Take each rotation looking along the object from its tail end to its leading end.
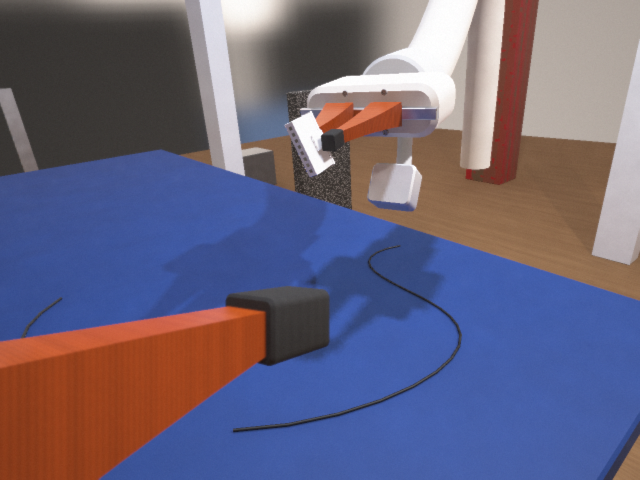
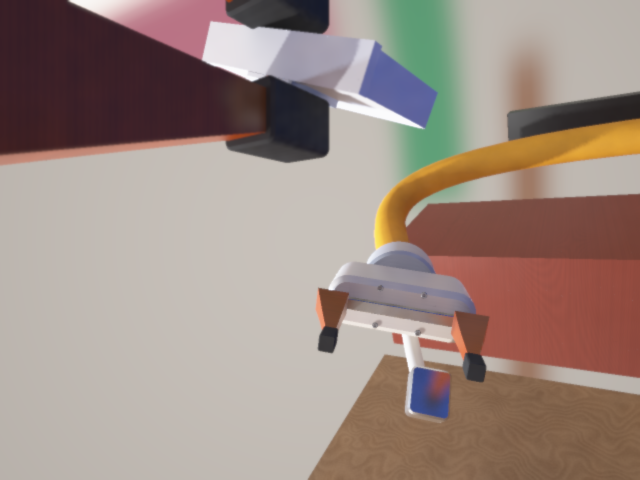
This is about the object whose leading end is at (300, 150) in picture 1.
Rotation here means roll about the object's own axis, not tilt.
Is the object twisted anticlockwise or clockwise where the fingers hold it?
Clockwise

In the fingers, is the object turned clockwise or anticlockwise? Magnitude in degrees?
Clockwise, 22°
